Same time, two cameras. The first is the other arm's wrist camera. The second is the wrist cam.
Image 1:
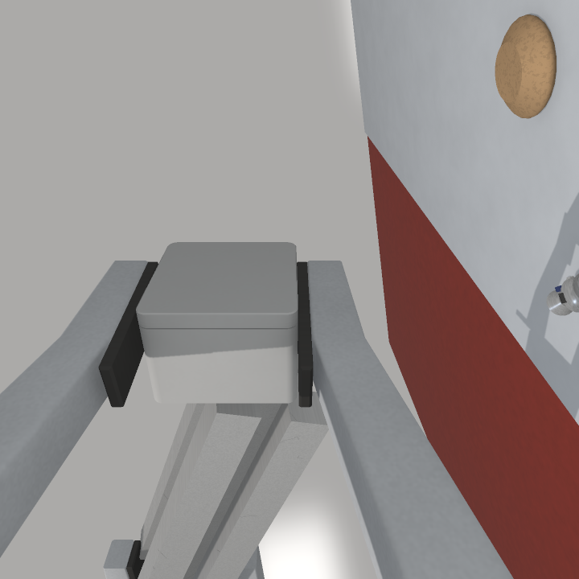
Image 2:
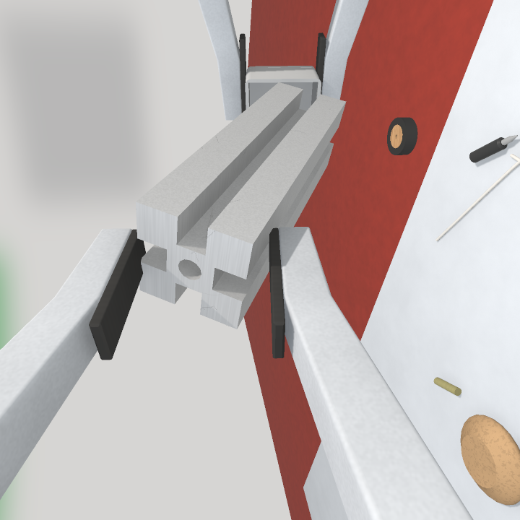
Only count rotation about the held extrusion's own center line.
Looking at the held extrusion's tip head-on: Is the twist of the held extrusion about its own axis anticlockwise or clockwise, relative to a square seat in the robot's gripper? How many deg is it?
anticlockwise, 10°
